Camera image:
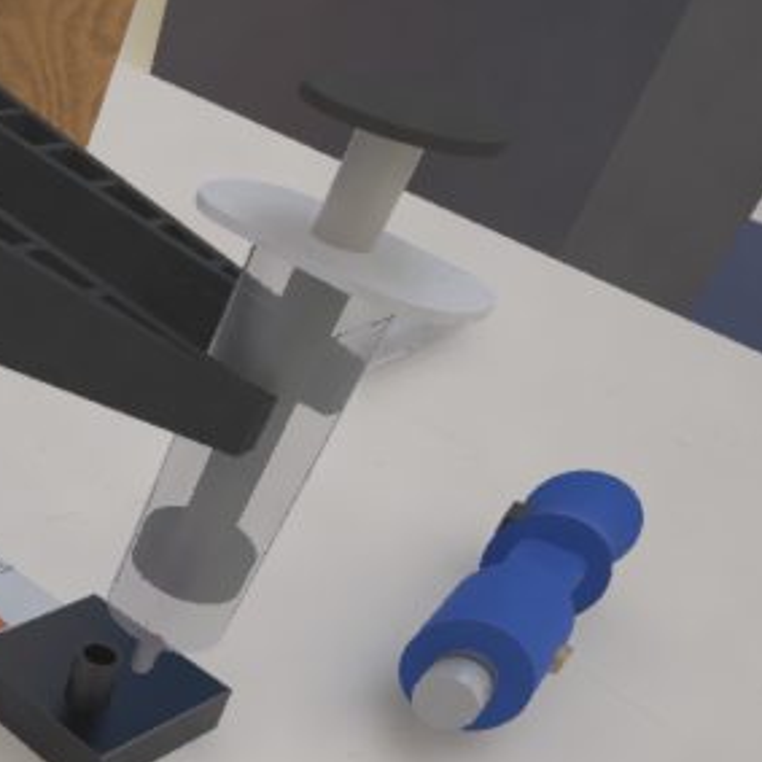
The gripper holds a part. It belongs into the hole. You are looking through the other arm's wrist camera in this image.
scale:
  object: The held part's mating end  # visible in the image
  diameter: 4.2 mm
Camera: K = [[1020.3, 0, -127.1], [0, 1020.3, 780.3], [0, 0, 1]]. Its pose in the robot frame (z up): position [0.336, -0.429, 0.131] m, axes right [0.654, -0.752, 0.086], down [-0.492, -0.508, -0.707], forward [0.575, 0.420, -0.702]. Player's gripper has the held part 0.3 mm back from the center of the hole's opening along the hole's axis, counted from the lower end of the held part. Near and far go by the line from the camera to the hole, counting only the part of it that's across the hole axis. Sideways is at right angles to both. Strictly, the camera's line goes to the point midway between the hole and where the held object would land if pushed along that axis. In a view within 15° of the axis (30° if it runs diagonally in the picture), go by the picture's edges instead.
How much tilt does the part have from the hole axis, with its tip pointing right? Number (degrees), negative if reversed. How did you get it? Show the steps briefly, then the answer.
Tip at [139, 667]
50 mm back along its center line: [263, 405]
If it were straight, that would be at [233, 395]
The difference has a component of 32.5 px right
At about 7.16 px/mm, that's 32.5 / 7.16 = 4.5 mm
Its upper end leans asin(4.5 / 50) = 5° that way, so its tip points left
So: -5
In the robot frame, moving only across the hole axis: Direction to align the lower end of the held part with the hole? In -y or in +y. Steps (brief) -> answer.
Move right ≈ -7.4 mm, along [0.35, -0.94, 0.00]
Move away from the camera ≈ 0.8 mm, along [0.94, 0.35, 0.00]
y: -7.4 × -0.94 + 0.8 × 0.35 = 7.2 mm
So: +y
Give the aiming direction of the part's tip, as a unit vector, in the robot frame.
[-0.02, 0.09, -1.00]
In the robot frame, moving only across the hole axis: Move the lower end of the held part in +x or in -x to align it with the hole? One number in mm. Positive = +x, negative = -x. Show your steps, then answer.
Move right ≈ -7.4 mm, along [0.35, -0.94, 0.00]
Move away from the camera ≈ 0.8 mm, along [0.94, 0.35, 0.00]
x: -7.4 × 0.35 + 0.8 × 0.94 = -1.8 mm
So: -1.8
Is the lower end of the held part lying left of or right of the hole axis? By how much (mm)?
Right, 7.4 mm
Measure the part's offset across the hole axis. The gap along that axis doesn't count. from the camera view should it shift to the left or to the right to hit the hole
to the left
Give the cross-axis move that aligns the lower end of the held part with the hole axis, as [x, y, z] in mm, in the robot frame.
[-1.9, 7.2, 0.0]
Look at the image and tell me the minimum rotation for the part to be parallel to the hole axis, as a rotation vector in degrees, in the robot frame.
[-5, -1, 0]
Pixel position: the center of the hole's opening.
[99, 654]
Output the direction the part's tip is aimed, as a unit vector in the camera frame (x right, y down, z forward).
[-0.17, 0.67, 0.72]
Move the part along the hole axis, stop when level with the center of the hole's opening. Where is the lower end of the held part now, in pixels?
[139, 668]
